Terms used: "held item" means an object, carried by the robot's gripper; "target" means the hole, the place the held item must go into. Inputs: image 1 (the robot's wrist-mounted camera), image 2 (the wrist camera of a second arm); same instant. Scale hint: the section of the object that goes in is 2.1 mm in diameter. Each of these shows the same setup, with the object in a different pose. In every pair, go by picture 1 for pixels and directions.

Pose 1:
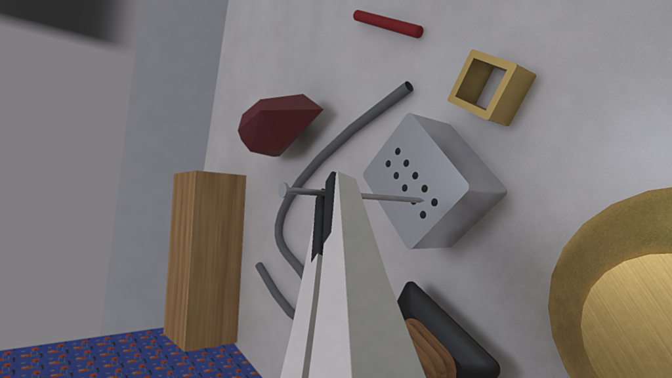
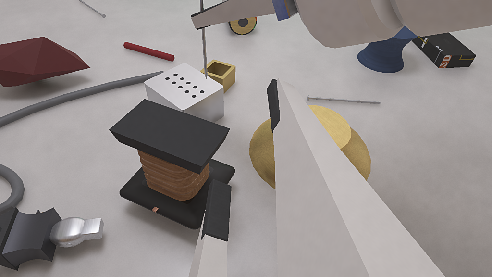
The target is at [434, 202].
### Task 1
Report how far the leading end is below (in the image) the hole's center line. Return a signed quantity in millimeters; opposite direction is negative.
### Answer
-0.4
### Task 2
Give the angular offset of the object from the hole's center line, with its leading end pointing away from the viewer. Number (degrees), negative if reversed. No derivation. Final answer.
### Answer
0.0
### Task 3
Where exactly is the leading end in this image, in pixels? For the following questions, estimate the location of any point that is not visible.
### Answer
[424, 200]
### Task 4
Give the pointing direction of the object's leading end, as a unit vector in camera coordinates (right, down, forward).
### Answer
[0.78, 0.07, 0.63]
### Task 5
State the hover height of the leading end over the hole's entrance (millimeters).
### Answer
11.8 mm

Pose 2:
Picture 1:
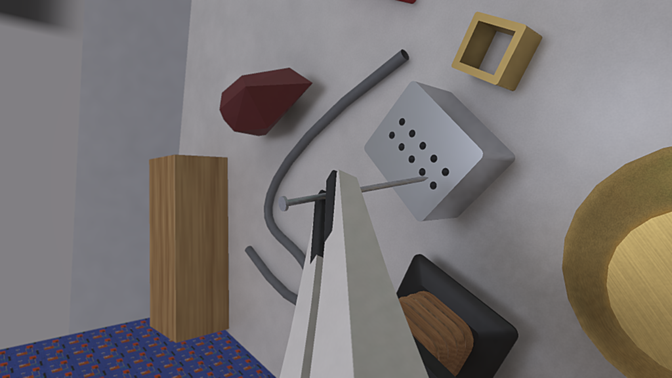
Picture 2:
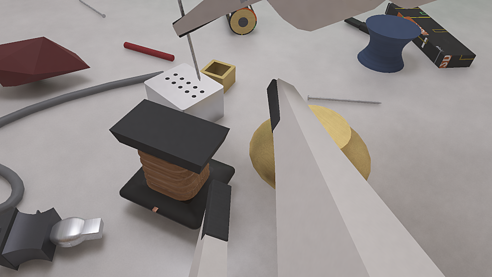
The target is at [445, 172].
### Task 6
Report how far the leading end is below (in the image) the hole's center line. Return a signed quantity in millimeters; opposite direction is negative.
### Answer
2.6
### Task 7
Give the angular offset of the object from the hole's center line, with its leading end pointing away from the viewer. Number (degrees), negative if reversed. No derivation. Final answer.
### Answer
-6.5
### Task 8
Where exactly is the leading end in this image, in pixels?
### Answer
[428, 177]
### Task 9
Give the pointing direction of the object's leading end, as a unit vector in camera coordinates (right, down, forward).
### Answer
[0.80, -0.13, 0.59]
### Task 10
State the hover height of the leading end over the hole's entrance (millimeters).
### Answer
11.7 mm

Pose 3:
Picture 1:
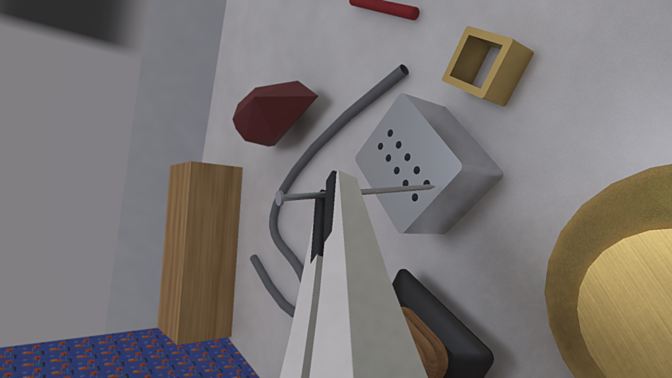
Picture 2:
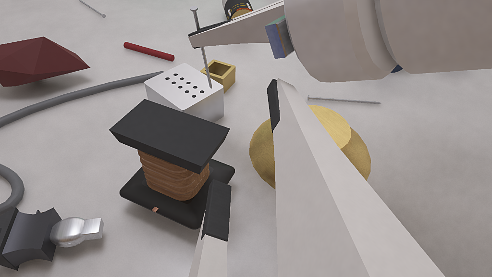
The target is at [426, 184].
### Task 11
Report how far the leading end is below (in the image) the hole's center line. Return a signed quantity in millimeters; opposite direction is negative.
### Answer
0.6
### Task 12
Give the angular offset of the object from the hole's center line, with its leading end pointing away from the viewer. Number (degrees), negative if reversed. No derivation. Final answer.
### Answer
-5.7
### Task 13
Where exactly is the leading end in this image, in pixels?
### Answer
[435, 186]
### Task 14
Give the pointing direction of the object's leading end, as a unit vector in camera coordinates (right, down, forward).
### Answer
[0.85, -0.05, 0.53]
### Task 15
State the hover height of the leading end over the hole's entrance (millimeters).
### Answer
3.5 mm

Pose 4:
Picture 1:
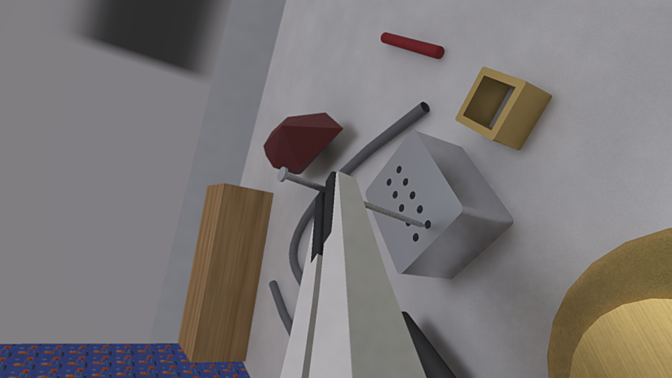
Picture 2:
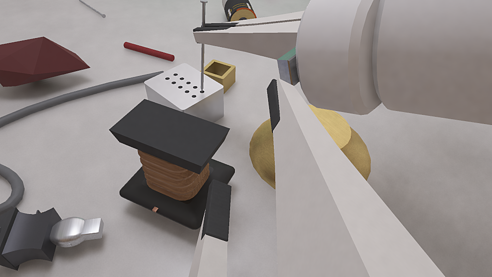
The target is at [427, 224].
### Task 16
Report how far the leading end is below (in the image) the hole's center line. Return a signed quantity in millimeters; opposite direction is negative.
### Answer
1.0
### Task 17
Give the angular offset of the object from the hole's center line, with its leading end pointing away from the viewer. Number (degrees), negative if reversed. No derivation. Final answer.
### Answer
3.9
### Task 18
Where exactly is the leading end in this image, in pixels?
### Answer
[425, 226]
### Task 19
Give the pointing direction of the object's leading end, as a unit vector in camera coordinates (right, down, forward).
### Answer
[0.78, 0.30, 0.55]
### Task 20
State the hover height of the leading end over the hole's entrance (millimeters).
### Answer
0.9 mm

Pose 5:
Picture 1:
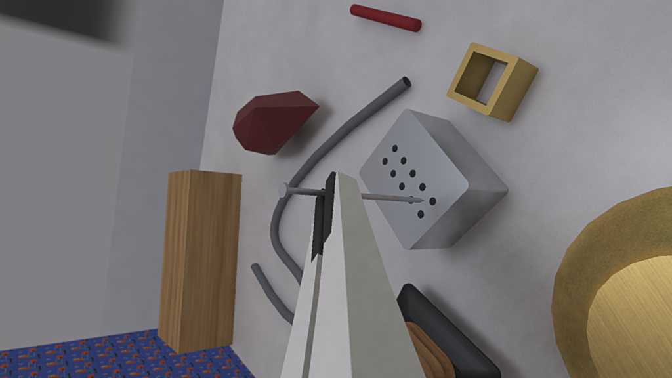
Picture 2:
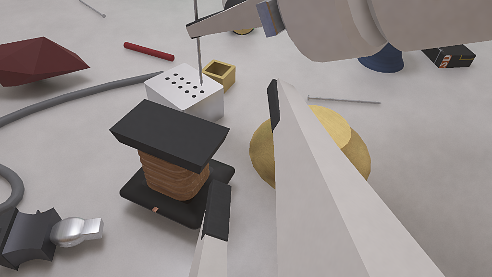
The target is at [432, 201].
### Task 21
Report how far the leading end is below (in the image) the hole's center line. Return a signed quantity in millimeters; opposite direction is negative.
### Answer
0.0
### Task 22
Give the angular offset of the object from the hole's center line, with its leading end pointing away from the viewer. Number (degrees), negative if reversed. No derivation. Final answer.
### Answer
0.0
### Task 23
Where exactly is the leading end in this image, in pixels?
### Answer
[424, 200]
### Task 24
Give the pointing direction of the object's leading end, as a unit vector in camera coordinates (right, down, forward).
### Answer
[0.78, 0.07, 0.63]
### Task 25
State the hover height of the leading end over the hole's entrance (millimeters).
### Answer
5.5 mm
